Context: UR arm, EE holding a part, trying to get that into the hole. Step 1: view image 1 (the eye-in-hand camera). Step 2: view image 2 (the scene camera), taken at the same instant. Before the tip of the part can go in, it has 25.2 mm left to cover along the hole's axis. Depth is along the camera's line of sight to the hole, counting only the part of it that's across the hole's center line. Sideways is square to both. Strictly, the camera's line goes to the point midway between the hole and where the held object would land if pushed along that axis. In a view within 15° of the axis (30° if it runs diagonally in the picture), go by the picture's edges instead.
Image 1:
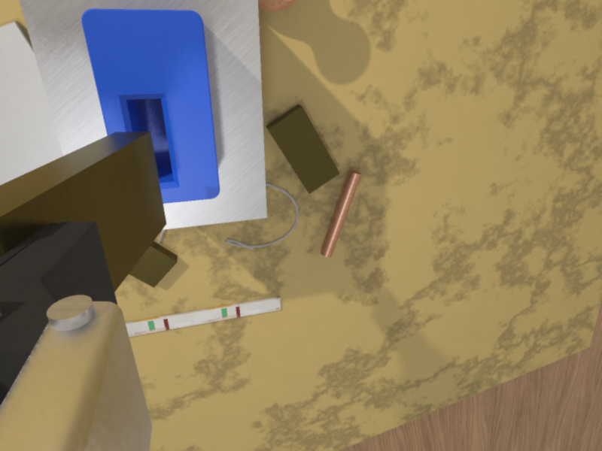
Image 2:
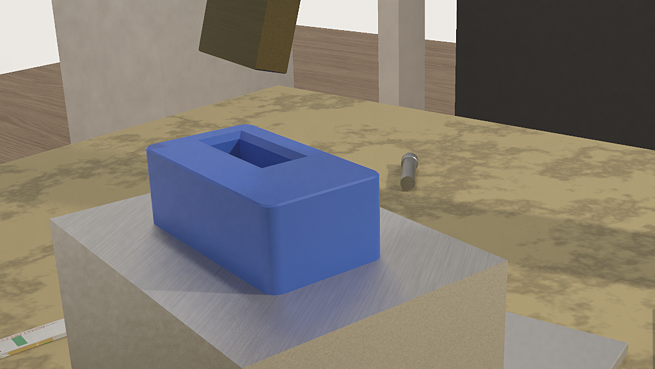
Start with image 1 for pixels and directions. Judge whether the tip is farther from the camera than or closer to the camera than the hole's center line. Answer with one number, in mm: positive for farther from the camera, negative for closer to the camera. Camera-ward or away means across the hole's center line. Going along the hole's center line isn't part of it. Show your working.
Image 1: tip at (142, 180), hole at (151, 144)
Image 2: tip at (240, 62), hole at (250, 147)
Let g be the gap along the axis, d the offset away from image 1's camera, and s the offset to the right in image 1
s ≈ 0.5 mm
In image 1 it looks 12.1 mm out along the axis: 0.26 g + 0.96 d - 0.01 s = 12.1
In image 2 it looks 25.7 mm out along the axis: 0.96 g + 0.29 d - 0.04 s = 25.7
Solving: g = 25.0 mm, d = 5.8 mm
Final answer: 5.8
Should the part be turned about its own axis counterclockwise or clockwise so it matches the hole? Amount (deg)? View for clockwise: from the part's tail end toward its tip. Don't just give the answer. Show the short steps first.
Across its tip, its midline runs from (133, 131) to (151, 223)
Matched to the hole, that would run from (133, 131) to (150, 223)
So it's rolled about 1° counterclockwise
Final answer: 1° clockwise
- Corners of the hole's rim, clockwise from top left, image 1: (125, 100), (160, 99), (173, 183), (142, 186)
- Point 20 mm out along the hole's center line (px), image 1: (146, 159)
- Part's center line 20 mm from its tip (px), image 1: (116, 202)
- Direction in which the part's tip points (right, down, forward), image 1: [0.00, -0.43, 0.90]
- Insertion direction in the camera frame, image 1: [-0.26, -0.44, 0.86]
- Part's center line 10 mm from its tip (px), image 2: (246, 29)
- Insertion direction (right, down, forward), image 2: [0.03, 0.94, 0.34]
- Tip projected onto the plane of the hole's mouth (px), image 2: (246, 143)
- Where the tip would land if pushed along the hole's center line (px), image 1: (148, 158)
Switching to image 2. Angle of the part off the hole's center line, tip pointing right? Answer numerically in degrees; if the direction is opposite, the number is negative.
-14
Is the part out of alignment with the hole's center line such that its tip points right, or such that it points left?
Left
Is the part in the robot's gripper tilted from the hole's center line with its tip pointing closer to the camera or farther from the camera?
Closer
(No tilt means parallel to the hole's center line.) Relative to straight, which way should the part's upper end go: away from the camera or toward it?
Its upper end should go toward the camera.
